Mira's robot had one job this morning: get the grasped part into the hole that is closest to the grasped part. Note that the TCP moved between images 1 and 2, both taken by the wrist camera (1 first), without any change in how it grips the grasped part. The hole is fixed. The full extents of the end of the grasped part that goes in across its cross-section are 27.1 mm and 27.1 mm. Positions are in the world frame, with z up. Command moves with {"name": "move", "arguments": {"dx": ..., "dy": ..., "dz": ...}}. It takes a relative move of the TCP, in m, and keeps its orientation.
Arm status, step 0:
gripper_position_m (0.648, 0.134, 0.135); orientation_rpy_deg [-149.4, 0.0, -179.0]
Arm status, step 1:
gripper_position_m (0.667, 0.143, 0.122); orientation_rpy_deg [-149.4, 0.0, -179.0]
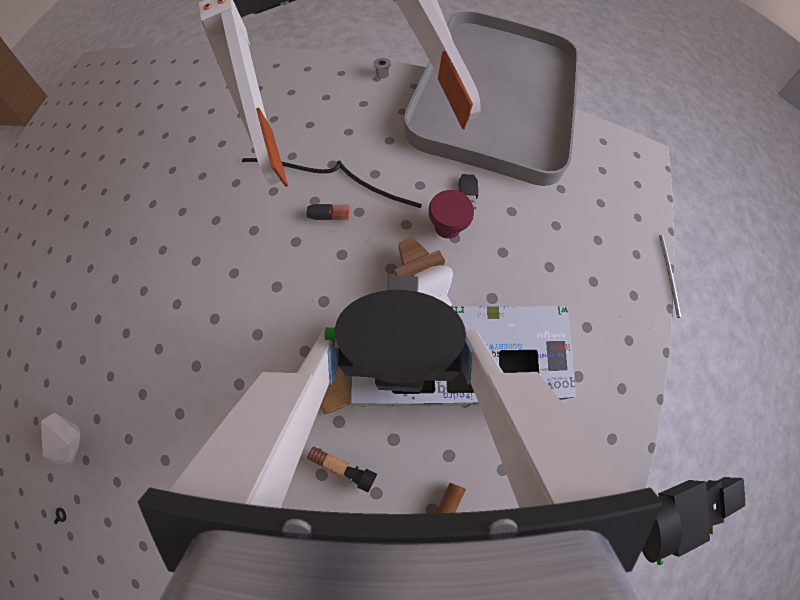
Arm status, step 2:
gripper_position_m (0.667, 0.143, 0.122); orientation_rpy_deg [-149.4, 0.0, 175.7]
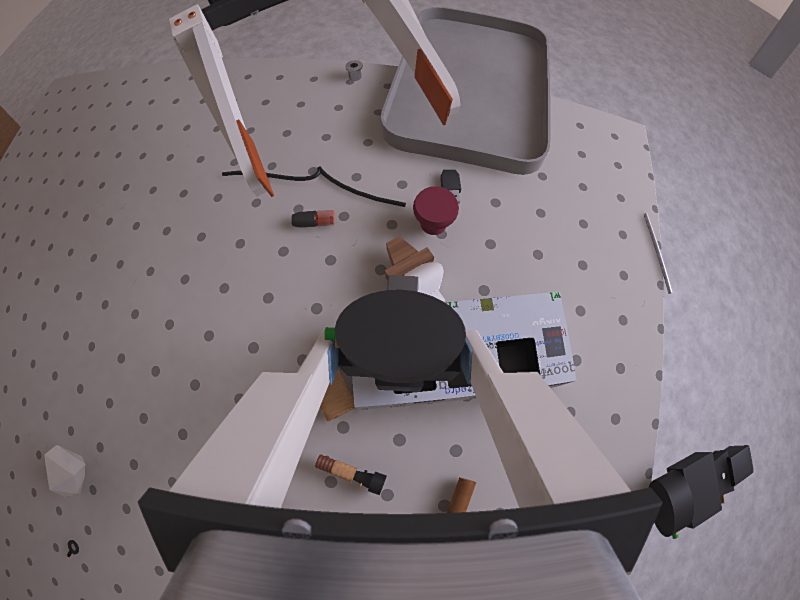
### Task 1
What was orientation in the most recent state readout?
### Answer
[-149.4, 0.0, 175.7]

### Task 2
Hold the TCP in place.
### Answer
{"name": "move", "arguments": {"dx": 0.000, "dy": 0.000, "dz": 0.000}}
